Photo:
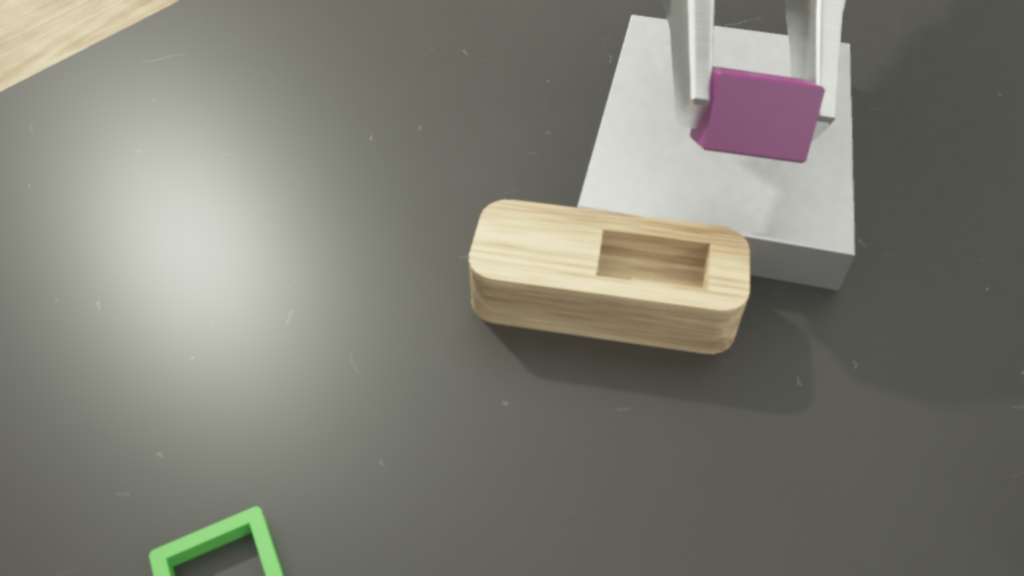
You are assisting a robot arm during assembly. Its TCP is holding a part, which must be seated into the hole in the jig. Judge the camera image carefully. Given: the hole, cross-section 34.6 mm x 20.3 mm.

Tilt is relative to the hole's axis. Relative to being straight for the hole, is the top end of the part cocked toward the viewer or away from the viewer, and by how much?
Away from the viewer, 29°
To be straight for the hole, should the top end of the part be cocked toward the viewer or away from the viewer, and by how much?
Toward the viewer, 29°
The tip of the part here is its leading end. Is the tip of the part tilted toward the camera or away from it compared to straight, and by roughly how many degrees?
Toward the camera, 29°
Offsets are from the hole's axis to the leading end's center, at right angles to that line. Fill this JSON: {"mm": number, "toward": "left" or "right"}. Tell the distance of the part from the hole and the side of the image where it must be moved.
{"mm": 19.9, "toward": "left"}
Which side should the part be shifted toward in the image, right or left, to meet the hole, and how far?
Left, 19.9 mm
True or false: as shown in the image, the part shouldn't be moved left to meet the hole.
False
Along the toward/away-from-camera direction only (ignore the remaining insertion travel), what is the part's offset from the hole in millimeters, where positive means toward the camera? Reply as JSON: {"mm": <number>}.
{"mm": -34.6}
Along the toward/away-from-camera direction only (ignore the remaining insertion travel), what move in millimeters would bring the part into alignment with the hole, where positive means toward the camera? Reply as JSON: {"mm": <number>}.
{"mm": 34.6}
